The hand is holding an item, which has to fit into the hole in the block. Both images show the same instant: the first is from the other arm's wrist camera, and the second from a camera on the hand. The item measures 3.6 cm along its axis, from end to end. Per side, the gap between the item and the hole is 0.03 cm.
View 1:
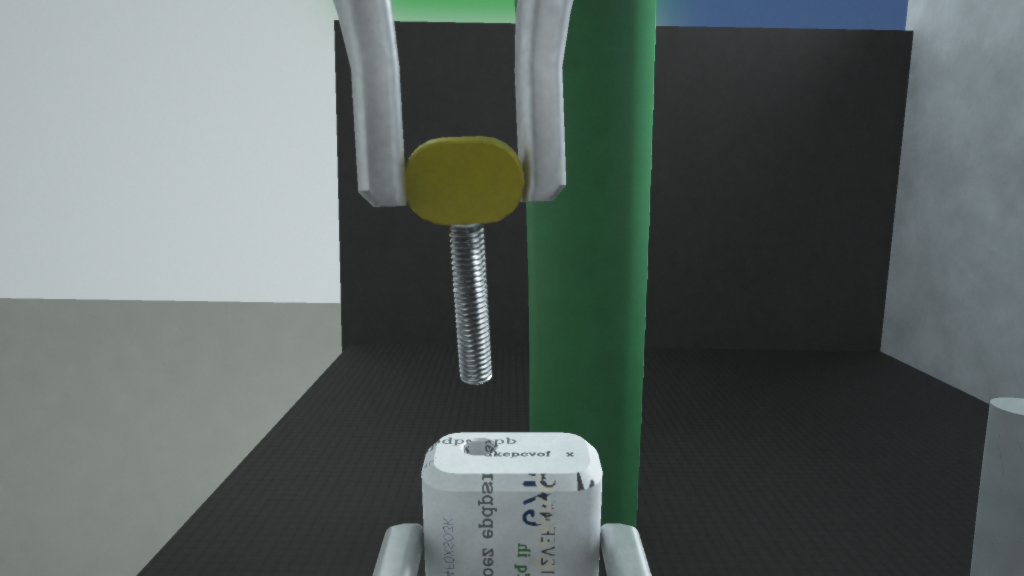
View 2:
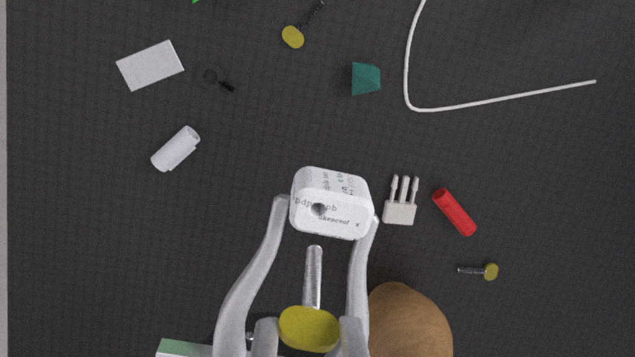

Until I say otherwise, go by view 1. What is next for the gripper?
Swing the item's tail end 2 degrees to the right and 8 degrees away from the viewer, pivoting on its tip. Move the item 6 mm away from the viewer. Then guide it straight in.
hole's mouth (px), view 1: [479, 446]
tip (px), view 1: [476, 376]
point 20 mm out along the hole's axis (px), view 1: [477, 332]
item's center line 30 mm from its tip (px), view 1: [463, 185]
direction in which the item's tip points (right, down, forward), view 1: [0.04, 0.92, 0.39]
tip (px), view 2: [314, 250]
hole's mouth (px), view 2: [317, 210]
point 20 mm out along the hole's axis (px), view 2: [319, 242]
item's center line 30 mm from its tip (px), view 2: [309, 327]
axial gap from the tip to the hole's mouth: 15 mm
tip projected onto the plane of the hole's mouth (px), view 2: [313, 225]
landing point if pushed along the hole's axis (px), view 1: [477, 465]
